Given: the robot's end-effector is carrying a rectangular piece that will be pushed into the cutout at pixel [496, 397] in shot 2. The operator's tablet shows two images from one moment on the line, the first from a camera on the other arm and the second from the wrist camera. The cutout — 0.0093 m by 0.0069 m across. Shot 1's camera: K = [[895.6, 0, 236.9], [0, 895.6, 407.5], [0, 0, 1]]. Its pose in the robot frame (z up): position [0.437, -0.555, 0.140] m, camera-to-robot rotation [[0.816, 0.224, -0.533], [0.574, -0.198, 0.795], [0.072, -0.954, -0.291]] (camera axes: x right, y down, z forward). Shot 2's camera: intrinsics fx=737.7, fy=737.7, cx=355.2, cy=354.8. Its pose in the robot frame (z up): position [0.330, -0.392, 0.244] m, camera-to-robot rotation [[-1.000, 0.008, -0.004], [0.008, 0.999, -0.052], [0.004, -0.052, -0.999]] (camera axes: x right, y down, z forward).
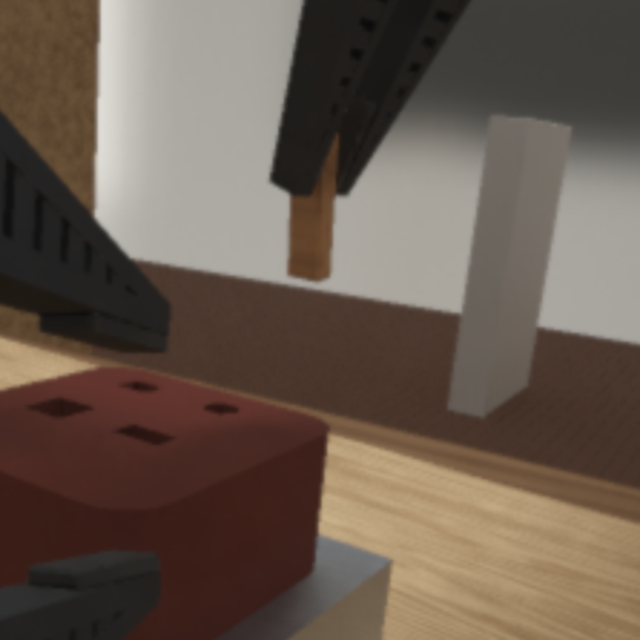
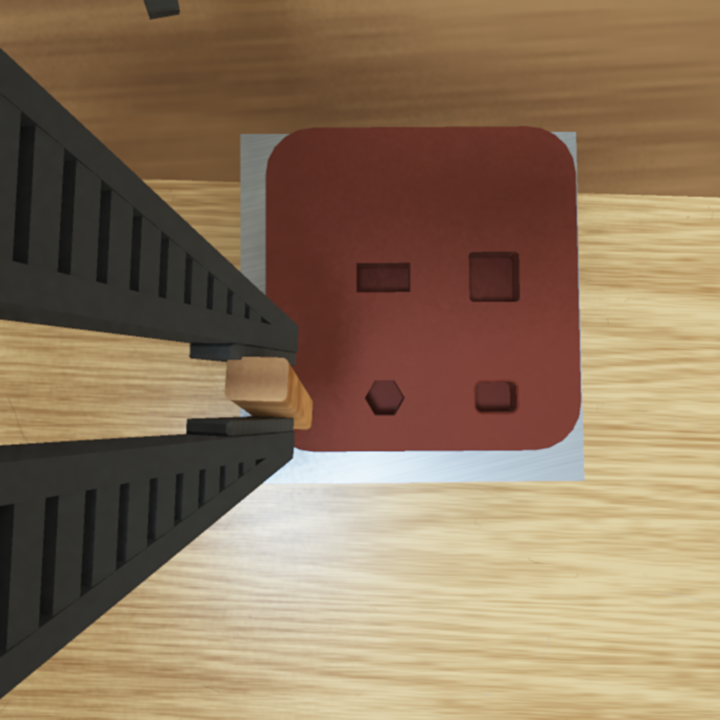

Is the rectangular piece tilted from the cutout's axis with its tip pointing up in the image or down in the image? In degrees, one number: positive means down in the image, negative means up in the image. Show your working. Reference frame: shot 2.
Tip at (289, 412)
30 mm back along its center line: (263, 386)
If it were straight, that would be at (270, 418)
The difference has a component of 32.2 px up in the image
At about 7.25 px/mm, that's 32.2 / 7.25 = 4.4 mm
Its tail end leans asin(4.4 / 30) = 8° that way, so its tip points down in the image
Answer: 8

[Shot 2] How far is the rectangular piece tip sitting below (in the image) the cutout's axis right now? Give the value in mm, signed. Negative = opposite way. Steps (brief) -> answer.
Tip at (289, 412), cutout at (496, 397)
Gap along the axis ≈ 33.4 mm
Pushed straight in, it lands at (302, 408)
Its miss has a component of 11.9 px down in the image
Scale that way ≈ 4.48 px/mm
Offset = 11.9 / 4.48 = 2.7 mm
Answer: 2.7

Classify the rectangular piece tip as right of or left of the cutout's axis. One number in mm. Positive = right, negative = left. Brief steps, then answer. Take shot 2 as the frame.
Tip at (289, 412), cutout at (496, 397)
Gap along the axis ≈ 33.4 mm
Pushed straight in, it lands at (302, 408)
Its miss has a component of 194.4 px left
Scale that way ≈ 4.47 px/mm
Offset = 194.4 / 4.47 = 43.5 mm
Answer: -43.5
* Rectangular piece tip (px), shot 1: (308, 276)
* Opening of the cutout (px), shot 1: (139, 385)
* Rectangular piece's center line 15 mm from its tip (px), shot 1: (312, 205)
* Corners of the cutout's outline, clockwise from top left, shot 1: (116, 384), (134, 379), (163, 387), (145, 392)
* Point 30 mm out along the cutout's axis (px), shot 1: (145, 264)
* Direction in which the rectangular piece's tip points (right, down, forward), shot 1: [-0.01, 0.91, 0.42]
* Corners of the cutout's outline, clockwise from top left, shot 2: (475, 381), (516, 381), (517, 412), (476, 412)
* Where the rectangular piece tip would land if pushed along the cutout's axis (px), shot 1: (294, 425)

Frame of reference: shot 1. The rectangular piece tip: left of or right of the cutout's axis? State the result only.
Right

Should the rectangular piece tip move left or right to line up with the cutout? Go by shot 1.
Left
